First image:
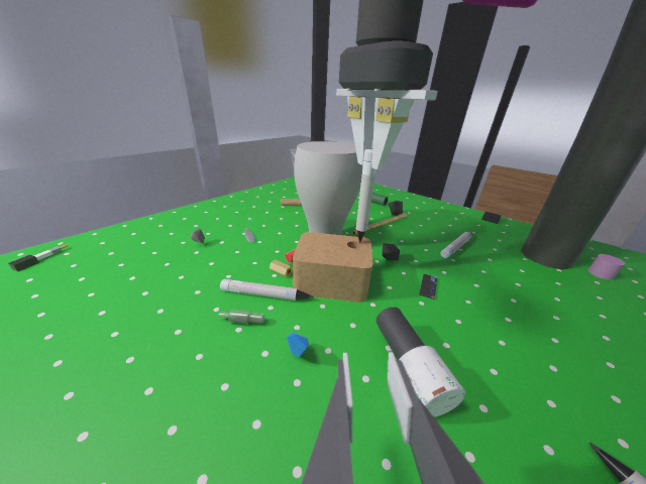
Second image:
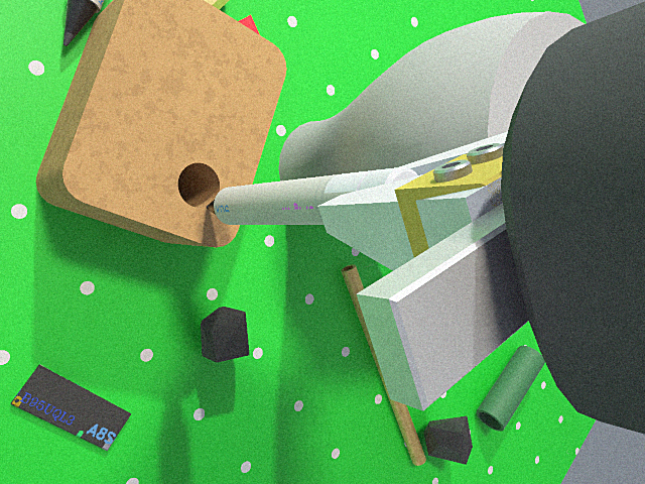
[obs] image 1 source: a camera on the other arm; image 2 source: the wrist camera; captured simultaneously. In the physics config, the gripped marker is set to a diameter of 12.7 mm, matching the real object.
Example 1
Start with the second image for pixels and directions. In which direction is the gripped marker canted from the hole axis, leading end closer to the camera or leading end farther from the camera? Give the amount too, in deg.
0.2° closer

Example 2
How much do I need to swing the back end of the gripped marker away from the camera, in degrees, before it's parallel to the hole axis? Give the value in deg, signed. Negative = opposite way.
-0.2

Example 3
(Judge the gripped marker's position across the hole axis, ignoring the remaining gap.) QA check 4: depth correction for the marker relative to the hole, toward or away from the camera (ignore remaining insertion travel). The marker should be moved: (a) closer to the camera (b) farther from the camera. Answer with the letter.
a

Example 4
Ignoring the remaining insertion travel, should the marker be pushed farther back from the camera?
No.

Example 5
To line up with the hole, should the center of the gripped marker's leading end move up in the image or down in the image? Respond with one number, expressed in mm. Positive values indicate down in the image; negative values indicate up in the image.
-8

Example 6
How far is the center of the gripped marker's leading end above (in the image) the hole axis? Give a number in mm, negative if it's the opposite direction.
-8

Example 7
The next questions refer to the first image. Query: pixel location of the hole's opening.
(354, 244)

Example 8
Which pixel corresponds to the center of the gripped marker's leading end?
(359, 242)

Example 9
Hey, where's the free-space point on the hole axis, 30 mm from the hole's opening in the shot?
(357, 220)

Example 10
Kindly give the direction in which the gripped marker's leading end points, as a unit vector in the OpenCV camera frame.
[-0.03, 0.86, 0.51]

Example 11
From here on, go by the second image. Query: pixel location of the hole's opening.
(199, 185)

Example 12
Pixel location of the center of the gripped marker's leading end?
(207, 207)

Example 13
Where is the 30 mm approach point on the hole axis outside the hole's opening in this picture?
(238, 180)

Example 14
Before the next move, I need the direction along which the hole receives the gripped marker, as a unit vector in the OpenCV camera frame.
[-0.59, -0.03, 0.80]

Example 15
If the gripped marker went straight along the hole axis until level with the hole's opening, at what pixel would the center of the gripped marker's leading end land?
(207, 207)

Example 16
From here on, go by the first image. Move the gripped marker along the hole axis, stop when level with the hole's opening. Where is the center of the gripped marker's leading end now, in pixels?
(359, 243)
